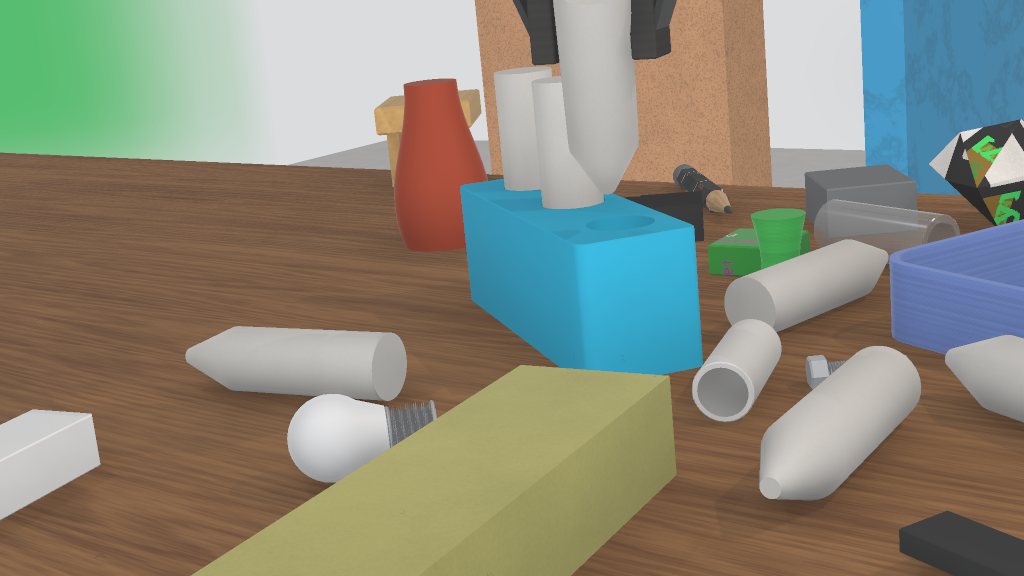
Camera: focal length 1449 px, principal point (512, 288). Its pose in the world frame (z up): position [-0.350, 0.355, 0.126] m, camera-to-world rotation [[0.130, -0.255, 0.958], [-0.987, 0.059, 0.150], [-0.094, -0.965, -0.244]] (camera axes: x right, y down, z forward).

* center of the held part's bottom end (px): (607, 188)
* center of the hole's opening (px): (620, 222)
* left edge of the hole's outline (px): (585, 225)
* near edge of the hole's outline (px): (621, 230)
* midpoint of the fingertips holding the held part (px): (601, 59)
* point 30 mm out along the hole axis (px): (612, 118)
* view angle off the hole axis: 78.1°
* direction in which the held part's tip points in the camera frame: [0.11, 0.68, 0.73]
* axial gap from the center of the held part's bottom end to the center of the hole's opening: 11.6 mm
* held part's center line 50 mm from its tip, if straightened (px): (592, 7)
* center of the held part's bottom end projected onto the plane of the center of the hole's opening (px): (610, 228)
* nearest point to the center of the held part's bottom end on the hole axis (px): (617, 183)
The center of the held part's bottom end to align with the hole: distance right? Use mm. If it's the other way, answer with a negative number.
2.9
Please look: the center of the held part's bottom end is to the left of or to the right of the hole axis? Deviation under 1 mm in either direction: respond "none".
left
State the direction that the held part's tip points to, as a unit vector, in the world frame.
[0.54, 0.04, -0.84]
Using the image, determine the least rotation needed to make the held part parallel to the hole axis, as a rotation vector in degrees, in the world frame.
[-3, 33, 0]
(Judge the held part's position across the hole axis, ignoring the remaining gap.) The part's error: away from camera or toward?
Toward the camera.
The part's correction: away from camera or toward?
Away from the camera.
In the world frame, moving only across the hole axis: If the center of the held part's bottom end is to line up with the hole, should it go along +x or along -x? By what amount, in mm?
+x, 7.3 mm
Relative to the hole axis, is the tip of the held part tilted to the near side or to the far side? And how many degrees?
far side, 32.8°
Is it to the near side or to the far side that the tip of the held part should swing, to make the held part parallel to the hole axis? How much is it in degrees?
near side, 32.8°
